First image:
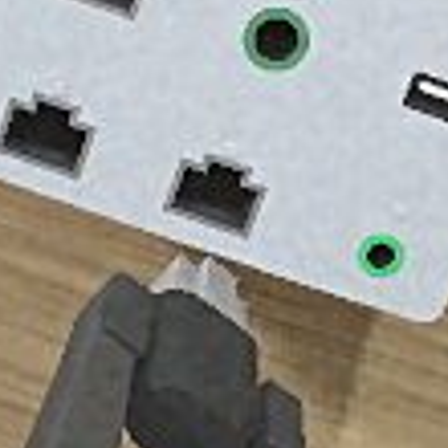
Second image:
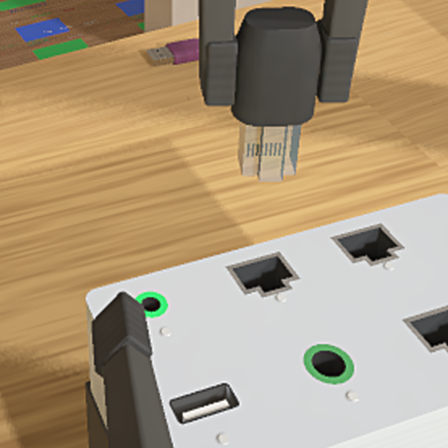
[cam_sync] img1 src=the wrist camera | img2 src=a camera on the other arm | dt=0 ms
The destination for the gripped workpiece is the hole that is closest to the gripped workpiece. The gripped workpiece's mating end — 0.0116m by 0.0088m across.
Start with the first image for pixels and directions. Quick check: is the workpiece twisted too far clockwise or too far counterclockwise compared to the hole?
clockwise
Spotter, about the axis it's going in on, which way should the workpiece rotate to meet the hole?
Counterclockwise
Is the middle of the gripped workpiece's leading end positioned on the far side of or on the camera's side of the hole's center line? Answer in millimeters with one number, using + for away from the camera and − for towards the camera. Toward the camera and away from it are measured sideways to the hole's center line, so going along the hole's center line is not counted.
+3.2
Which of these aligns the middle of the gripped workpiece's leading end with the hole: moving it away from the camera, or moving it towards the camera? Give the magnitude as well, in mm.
towards, 3.2 mm
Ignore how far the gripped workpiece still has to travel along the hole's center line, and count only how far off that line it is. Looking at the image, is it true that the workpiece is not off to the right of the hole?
Yes
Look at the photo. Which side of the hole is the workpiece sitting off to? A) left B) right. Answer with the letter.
A
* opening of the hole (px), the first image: (214, 198)
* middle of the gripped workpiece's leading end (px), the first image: (198, 294)
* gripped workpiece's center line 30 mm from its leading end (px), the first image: (188, 402)
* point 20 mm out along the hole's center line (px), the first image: (211, 248)
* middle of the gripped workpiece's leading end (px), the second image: (265, 166)
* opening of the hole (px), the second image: (262, 272)
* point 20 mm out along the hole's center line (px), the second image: (268, 208)
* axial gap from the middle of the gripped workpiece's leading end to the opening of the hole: 29.3 mm
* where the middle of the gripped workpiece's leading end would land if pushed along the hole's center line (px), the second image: (256, 262)
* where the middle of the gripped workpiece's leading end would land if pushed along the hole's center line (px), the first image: (205, 216)
